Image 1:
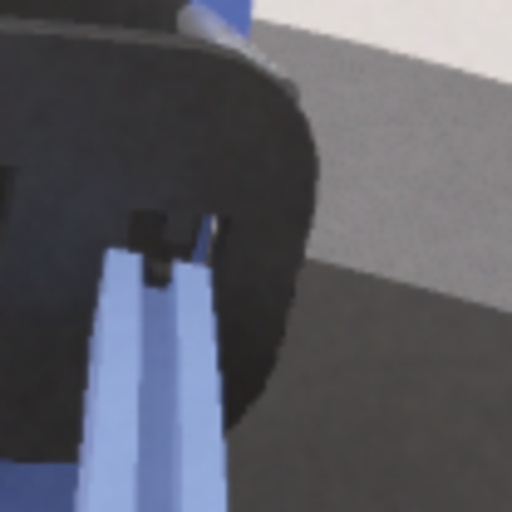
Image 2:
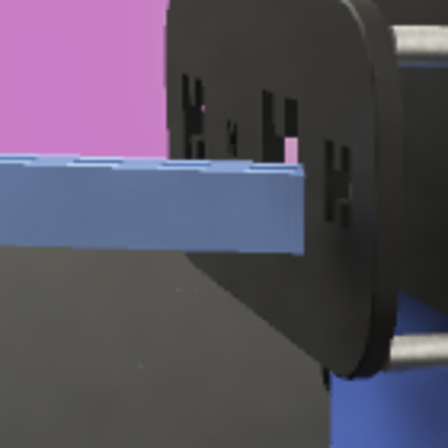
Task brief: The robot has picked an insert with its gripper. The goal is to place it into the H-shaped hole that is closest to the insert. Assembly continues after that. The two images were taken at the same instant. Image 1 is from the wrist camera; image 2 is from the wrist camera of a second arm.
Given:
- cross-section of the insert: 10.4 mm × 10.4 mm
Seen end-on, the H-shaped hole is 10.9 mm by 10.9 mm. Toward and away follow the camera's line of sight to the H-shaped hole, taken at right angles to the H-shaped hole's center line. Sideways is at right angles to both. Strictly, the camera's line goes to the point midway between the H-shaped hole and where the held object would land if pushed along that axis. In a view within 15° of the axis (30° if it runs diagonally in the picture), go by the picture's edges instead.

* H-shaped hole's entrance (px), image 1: (173, 259)
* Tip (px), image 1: (149, 303)
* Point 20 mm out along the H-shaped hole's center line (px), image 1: (232, 353)
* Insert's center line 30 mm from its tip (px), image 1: (147, 449)
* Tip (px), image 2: (303, 208)
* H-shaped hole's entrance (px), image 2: (337, 185)
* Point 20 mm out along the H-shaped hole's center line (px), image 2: (192, 188)
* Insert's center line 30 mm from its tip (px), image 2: (79, 201)
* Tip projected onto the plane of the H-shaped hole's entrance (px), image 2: (330, 207)
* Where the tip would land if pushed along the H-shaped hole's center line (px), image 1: (139, 286)
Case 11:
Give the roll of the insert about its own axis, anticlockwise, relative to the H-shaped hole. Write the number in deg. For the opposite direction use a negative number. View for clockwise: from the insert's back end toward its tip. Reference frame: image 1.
0
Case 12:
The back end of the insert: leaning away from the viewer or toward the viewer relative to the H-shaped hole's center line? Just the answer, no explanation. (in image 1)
Toward
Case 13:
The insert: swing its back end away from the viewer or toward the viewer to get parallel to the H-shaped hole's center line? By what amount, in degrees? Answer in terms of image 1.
Away, 10°
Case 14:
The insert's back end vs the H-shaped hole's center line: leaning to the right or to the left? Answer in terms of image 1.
Left
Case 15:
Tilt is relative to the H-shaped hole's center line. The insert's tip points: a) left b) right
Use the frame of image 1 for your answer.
b
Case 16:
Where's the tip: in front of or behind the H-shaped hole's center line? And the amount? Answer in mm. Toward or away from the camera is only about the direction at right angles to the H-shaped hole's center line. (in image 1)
Behind, 0.7 mm
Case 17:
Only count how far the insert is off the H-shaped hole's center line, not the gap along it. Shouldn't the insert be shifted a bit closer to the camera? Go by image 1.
Yes
